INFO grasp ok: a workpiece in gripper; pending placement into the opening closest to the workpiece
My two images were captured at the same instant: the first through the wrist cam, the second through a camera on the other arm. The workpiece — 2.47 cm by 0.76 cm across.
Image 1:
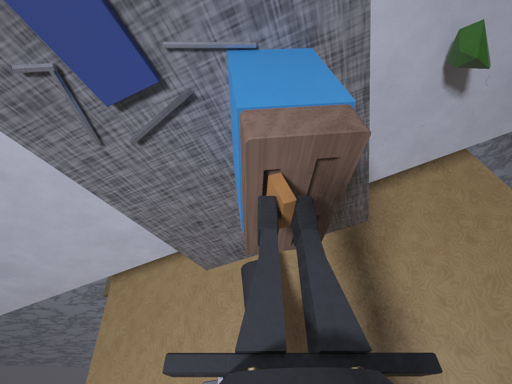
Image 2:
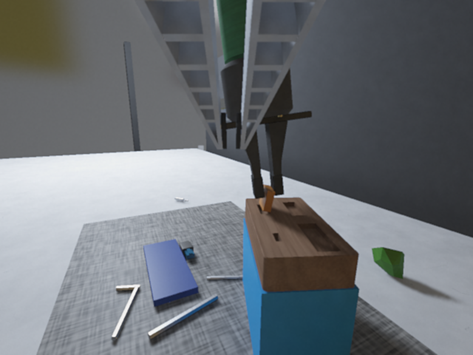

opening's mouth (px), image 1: [270, 185]
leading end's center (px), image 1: [272, 188]
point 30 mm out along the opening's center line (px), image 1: [281, 226]
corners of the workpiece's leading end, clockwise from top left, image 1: [268, 175], [280, 172], [276, 199], [265, 202]
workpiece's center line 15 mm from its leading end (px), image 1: [282, 206]
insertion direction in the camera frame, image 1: [-0.14, -0.75, 0.65]
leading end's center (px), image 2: [264, 207]
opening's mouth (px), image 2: [263, 208]
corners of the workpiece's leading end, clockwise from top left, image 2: [258, 202], [265, 203], [270, 212], [262, 211]
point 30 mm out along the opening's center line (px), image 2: [264, 181]
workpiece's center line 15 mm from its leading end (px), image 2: [267, 193]
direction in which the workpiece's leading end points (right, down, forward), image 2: [-0.20, 0.95, 0.22]
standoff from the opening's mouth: 1.8 mm
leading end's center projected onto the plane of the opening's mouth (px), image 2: [264, 209]
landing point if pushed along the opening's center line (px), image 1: [272, 186]

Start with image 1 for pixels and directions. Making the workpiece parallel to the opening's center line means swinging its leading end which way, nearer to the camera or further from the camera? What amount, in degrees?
2.8 degrees further

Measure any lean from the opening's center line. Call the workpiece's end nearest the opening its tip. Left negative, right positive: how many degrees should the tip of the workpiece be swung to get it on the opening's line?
10.8°

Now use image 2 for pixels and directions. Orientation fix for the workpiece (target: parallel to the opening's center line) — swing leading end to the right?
yes

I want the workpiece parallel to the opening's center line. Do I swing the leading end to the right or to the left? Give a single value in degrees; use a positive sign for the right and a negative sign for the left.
11.0
